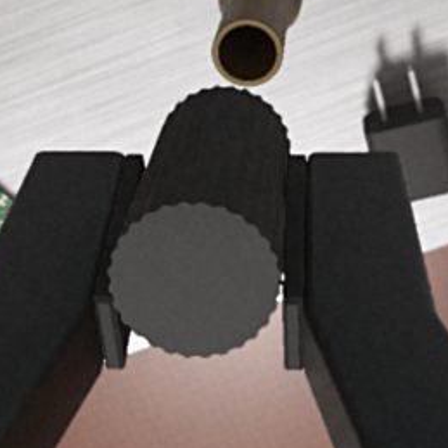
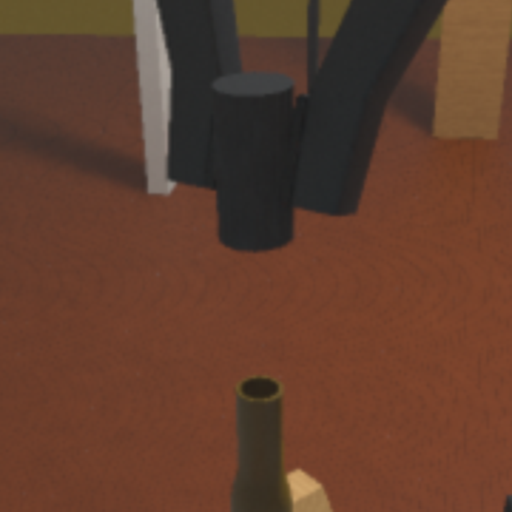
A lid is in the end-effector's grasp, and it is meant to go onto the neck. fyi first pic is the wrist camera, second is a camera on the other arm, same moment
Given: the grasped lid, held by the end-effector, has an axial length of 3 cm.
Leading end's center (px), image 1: (224, 148)
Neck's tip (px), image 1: (247, 53)
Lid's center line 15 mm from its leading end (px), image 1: (211, 206)
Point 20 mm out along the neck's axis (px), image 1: (236, 101)
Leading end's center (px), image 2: (256, 236)
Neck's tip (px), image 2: (259, 388)
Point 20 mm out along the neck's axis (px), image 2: (258, 306)
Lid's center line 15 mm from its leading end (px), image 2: (254, 162)
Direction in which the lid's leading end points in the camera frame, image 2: [0.05, 0.84, 0.53]
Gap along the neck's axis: 36 mm
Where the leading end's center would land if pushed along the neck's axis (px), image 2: (258, 388)
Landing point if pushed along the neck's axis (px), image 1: (247, 51)
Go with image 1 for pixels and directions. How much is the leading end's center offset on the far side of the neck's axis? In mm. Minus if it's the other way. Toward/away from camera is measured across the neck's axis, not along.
0
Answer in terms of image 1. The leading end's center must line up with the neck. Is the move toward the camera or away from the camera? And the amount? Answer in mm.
0 mm
